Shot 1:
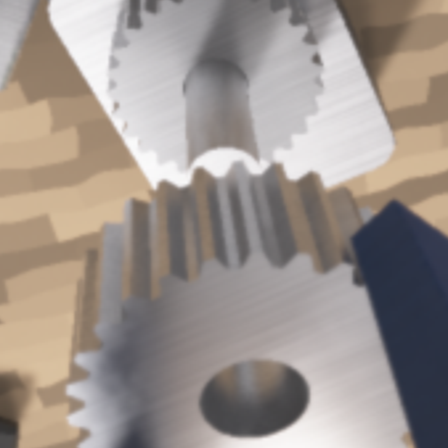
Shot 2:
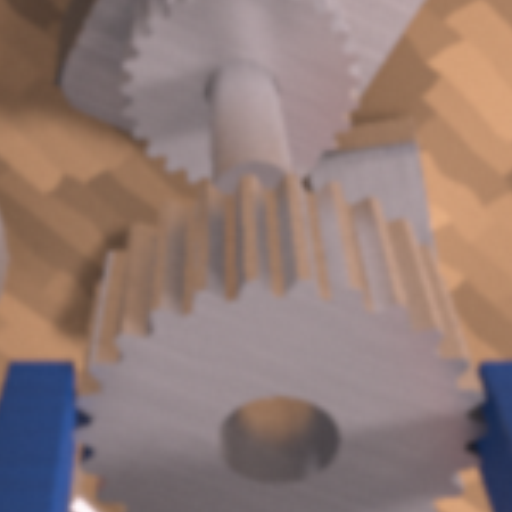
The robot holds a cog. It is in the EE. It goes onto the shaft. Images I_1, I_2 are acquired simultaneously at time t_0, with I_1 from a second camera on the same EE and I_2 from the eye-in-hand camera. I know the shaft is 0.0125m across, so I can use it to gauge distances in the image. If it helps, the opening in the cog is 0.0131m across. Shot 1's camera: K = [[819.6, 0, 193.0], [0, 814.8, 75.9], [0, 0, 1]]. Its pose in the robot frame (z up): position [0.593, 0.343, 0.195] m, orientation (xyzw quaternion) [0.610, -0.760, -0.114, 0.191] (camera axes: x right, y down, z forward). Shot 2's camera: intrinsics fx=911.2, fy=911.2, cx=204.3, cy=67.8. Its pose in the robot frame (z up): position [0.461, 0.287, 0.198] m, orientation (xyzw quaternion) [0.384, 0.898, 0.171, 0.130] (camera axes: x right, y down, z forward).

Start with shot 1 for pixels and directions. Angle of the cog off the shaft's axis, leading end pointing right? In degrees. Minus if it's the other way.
-2.3

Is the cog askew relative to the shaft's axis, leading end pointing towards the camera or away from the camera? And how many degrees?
away, 0.9 degrees

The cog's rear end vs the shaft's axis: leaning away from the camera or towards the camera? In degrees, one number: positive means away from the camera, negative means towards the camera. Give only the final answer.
-0.9
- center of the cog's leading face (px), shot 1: (238, 294)
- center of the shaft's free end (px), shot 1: (224, 180)
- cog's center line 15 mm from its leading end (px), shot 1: (251, 379)
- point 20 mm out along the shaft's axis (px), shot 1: (233, 260)
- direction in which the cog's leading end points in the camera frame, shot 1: [-0.06, -0.45, 0.89]
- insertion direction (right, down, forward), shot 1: [-0.02, -0.47, 0.88]
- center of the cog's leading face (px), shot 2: (270, 322)
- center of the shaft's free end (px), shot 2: (254, 195)
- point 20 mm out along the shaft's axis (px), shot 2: (265, 286)
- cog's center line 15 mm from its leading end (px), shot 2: (276, 418)
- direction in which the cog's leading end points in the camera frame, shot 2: [0.01, -0.45, 0.89]
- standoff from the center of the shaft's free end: 27 mm
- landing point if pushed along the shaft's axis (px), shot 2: (254, 194)
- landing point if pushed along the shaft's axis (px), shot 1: (226, 181)

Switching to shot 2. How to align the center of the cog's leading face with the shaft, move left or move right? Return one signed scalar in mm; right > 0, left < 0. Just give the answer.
0
